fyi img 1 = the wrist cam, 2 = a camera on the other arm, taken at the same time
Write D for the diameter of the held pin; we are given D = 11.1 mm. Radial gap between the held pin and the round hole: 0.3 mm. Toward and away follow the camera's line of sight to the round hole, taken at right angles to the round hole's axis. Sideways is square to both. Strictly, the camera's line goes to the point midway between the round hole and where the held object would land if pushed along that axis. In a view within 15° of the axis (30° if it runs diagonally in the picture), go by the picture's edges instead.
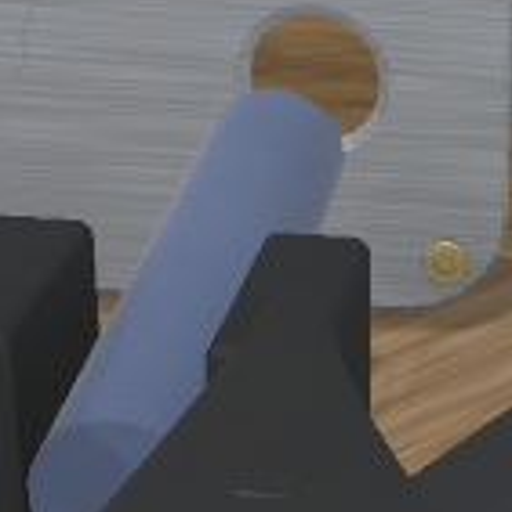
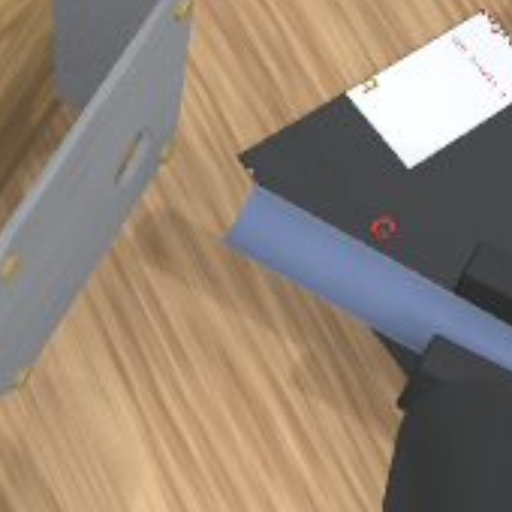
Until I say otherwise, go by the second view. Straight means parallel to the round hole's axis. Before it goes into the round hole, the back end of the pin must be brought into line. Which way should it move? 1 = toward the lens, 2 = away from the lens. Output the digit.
1
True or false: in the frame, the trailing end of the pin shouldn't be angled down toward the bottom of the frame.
True
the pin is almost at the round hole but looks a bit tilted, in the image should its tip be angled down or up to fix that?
its tip should be angled down.
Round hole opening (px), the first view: [313, 81]
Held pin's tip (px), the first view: [276, 152]
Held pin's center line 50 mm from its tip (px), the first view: [140, 457]
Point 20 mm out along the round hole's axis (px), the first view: [276, 152]
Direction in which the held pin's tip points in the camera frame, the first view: [0.00, -0.53, 0.85]
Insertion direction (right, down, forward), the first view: [0.00, -0.48, 0.88]
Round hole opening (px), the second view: [133, 159]
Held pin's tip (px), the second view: [240, 214]
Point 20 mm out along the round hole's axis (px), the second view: [240, 214]
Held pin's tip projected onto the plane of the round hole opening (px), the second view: [133, 158]
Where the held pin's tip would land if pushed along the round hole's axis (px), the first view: [314, 81]
